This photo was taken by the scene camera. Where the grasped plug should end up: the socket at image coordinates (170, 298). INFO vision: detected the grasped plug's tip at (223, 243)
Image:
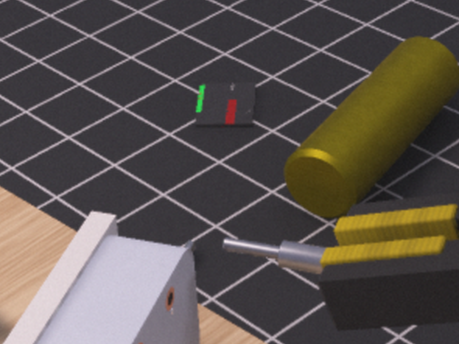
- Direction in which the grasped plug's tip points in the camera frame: [-0.92, -0.16, 0.36]
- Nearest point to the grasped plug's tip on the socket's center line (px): (212, 306)
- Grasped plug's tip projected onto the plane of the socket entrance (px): (181, 236)

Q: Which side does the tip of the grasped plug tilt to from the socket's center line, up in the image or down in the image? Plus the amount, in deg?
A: 0°
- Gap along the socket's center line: 13.4 mm
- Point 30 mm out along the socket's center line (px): (265, 316)
